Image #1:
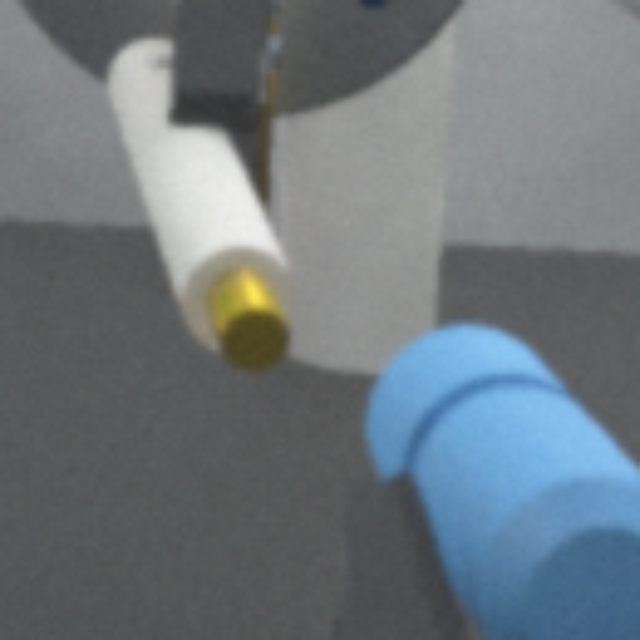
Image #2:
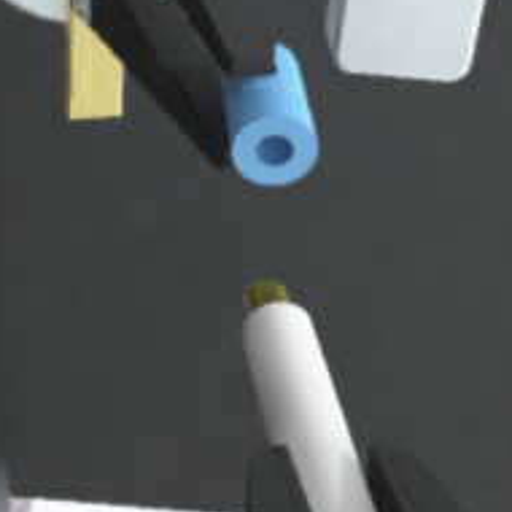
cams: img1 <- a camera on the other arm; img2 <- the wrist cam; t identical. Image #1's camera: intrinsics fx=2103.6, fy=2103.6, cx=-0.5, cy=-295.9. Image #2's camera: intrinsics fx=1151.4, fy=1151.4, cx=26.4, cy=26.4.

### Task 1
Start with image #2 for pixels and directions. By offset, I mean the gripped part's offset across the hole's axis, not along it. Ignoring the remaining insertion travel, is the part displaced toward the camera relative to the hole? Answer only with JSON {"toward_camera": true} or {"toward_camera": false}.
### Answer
{"toward_camera": false}
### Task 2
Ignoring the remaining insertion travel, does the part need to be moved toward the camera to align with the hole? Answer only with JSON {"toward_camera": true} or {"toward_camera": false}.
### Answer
{"toward_camera": true}
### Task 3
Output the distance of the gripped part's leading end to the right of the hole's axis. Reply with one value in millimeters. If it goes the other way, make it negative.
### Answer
-5.0
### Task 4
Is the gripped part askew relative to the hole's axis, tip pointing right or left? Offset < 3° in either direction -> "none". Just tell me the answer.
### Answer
left
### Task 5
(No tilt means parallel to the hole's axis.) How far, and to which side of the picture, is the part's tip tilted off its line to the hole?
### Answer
5° to the left
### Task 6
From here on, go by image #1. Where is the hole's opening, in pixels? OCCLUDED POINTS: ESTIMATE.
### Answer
[461, 420]
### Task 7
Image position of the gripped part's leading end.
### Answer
[255, 340]
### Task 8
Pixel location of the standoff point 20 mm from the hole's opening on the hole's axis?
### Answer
[376, 308]
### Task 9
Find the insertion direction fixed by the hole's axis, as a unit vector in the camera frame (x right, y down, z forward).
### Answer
[0.10, 0.08, -0.99]
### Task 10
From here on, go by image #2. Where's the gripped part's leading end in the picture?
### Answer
[265, 295]
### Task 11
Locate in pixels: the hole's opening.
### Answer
[274, 151]
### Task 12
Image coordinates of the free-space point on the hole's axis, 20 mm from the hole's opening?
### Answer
[292, 238]
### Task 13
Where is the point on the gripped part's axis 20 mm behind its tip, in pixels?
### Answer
[298, 405]
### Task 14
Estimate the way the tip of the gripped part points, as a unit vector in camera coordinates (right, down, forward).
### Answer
[-0.02, -0.46, 0.89]
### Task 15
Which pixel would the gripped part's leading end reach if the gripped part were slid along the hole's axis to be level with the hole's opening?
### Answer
[249, 196]
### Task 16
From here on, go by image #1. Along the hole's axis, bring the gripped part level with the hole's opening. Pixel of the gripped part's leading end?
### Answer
[329, 466]
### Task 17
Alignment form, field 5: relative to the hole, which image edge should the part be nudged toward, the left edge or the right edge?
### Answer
Right edge
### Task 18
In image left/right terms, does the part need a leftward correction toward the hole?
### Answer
No
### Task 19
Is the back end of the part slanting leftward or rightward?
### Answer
It slants rightward.
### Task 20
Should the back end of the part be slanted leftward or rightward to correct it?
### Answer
It should be slanted leftward.
